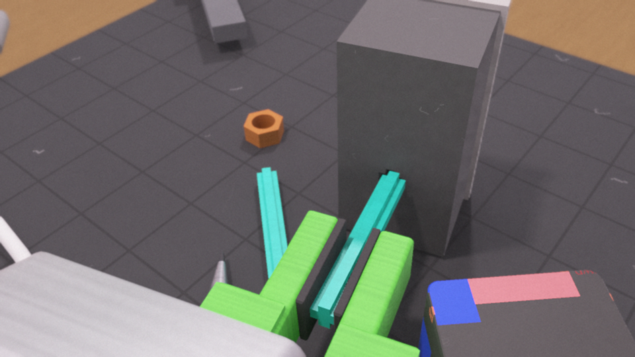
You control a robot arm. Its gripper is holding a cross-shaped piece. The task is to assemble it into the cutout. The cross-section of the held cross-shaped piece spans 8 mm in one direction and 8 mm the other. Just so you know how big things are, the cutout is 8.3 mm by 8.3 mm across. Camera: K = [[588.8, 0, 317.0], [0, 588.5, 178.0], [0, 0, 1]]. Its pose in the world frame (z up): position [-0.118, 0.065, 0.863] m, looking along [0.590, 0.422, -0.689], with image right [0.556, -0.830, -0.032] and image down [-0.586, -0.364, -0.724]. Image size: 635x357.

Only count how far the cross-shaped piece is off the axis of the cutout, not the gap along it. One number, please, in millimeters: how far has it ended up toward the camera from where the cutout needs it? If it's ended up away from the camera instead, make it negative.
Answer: +1.7 mm
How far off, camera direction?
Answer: 1.7 mm too close to the camera.
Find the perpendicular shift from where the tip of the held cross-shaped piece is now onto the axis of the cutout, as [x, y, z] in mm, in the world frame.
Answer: [-0.3, 1.8, -1.3]
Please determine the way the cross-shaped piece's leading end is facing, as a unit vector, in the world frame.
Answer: [0.98, 0.18, -0.08]
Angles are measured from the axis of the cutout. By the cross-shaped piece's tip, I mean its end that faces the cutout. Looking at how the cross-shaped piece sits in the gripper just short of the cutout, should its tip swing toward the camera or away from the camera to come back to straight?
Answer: Its tip should swing 4° toward the camera.
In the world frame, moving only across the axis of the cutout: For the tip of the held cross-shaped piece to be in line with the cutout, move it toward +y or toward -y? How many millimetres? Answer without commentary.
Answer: +y, 1.8 mm
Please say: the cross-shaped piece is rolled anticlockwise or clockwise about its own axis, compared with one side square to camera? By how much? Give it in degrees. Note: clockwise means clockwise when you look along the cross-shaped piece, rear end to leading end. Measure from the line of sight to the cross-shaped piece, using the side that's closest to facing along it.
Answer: Anticlockwise, 17 degrees
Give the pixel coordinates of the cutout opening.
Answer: (390, 179)
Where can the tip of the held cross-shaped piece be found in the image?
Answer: (393, 181)
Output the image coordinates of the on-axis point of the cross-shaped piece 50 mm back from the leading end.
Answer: (339, 287)
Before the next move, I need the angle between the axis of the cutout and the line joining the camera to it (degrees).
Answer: 46 degrees
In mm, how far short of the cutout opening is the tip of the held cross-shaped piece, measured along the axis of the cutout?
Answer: 2.0 mm
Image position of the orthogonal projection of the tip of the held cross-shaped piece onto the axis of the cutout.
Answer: (388, 182)
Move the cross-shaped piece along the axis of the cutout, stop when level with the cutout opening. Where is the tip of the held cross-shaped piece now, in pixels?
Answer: (395, 177)
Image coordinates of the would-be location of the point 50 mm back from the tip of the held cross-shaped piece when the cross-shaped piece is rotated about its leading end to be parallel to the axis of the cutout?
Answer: (339, 295)
